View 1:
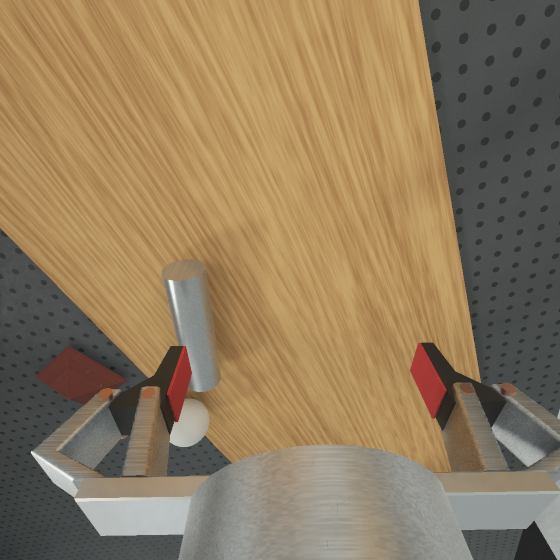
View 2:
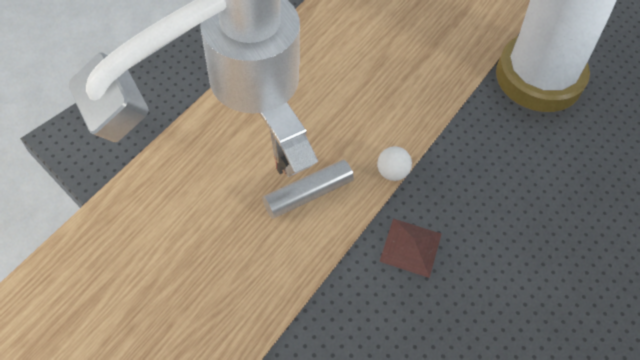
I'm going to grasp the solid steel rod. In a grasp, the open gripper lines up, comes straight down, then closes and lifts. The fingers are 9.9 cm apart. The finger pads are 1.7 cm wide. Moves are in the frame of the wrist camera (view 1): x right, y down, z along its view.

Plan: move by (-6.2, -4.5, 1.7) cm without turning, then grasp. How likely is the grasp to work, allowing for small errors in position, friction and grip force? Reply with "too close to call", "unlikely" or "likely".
too close to call
